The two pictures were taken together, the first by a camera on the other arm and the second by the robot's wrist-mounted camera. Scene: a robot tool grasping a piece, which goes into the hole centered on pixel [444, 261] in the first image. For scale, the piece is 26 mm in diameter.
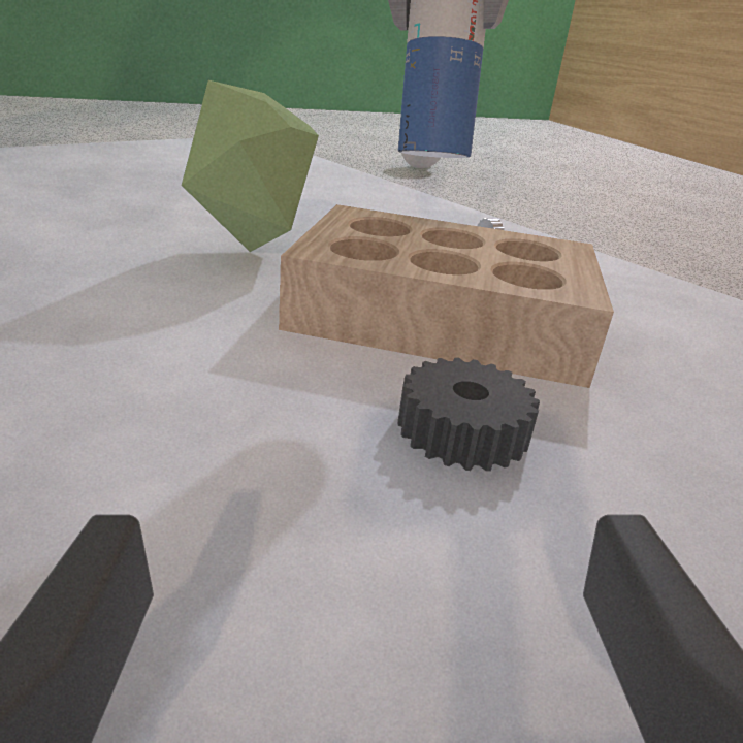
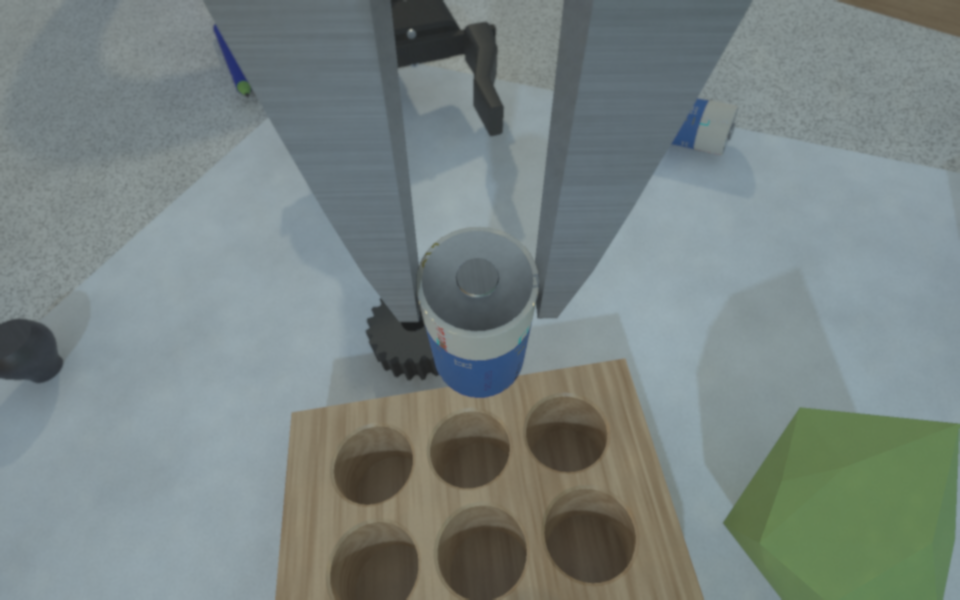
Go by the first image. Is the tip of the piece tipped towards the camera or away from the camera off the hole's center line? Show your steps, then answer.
If it were straight, the piece would be seen about 80° from end-on
It's seen about 94° from end-on
Its top leans 94 - 80 = 14° away from the camera, so its tip points towards the camera
=> Towards
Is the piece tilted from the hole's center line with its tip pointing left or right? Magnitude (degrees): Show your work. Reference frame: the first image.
Tip at (434, 154)
30 mm back along its center line: (443, 62)
If it were straight, that would be at (447, 60)
The difference has a component of 4.2 px left
At about 2.97 px/mm, that's 4.2 / 2.97 = 1.4 mm
Its top leans asin(1.4 / 30) = 3° that way, so its tip points right
=> Right, 3 degrees
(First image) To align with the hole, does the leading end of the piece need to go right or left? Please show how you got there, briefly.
Tip at (434, 154), hole at (444, 261)
Gap along the axis ≈ 41.6 mm
Pushed straight in, it lands at (418, 265)
Its miss has a component of 25.0 px left
Scale that way ≈ 2.54 px/mm
Offset = 25.0 / 2.54 = 9.8 mm
=> Right
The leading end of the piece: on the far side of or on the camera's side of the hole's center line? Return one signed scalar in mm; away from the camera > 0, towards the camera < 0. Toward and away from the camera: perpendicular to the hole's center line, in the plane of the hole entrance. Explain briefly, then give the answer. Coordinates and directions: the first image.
The first image: tip at (434, 154), hole at (444, 261)
The second image: tip at (479, 354), hole at (469, 447)
Let g be the gap along the axis, d the offset away from the first image's camera, and s the offset to the right in the first image
s ≈ -9.8 mm
In the first image it looks 36.4 mm out along the axis: 0.95 g + 0.32 d + 0.01 s = 36.4
In the second image it looks 24.0 mm out along the axis: 0.4 g - 0.91 d + 0.08 s = 24.0
Solving: g = 41.5 mm, d = -9.0 mm
=> -9.0
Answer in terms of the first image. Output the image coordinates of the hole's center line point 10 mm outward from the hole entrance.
(448, 236)
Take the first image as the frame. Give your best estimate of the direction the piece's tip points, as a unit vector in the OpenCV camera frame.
[-0.08, 0.96, 0.26]
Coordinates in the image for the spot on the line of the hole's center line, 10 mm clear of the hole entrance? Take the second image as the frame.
(465, 435)
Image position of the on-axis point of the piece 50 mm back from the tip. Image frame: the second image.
(477, 279)
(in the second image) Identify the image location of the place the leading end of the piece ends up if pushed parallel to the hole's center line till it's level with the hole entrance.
(492, 416)
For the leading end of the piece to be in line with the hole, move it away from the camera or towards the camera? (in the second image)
Towards
